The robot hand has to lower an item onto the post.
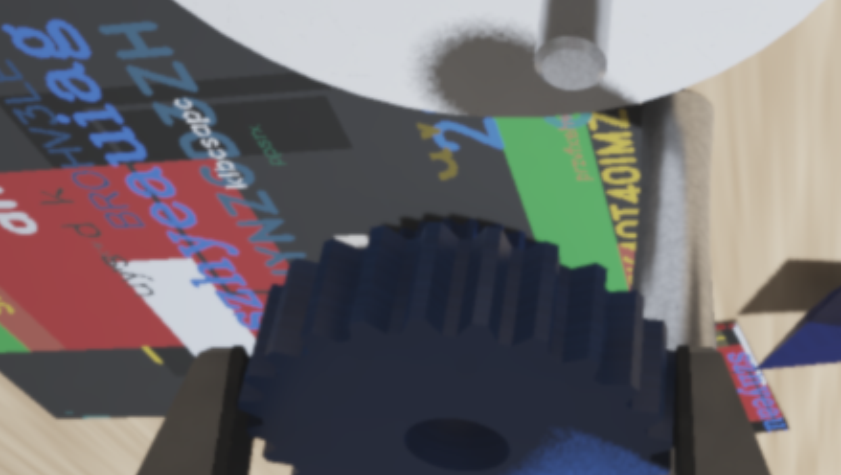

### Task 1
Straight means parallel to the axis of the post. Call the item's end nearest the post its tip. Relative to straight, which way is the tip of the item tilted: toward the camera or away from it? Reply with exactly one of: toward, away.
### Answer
away
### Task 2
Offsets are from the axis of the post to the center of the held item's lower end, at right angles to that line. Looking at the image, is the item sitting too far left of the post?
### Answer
Yes
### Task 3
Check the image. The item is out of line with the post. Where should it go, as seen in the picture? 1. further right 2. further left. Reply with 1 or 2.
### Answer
1
